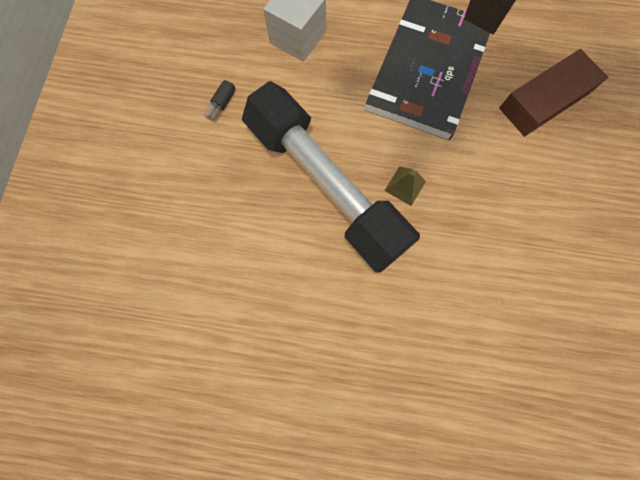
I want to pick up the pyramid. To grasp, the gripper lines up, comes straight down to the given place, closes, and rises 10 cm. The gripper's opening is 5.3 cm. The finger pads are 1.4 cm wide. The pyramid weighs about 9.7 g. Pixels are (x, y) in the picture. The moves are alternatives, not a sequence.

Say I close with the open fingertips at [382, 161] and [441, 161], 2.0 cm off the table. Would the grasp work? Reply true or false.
false

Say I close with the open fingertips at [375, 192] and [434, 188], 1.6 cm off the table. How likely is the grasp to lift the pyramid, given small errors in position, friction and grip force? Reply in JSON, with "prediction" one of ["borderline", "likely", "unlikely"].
{"prediction": "unlikely"}

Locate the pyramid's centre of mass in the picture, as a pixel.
[407, 182]

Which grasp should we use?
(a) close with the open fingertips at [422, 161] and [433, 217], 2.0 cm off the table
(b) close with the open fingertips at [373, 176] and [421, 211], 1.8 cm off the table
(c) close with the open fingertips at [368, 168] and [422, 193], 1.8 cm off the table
(c)

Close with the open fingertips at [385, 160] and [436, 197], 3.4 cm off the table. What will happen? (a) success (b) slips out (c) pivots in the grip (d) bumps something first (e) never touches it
e

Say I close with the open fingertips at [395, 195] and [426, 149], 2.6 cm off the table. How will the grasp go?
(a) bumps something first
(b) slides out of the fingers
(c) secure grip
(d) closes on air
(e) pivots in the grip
c

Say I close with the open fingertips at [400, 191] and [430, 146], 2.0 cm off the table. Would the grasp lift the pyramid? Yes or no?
Yes
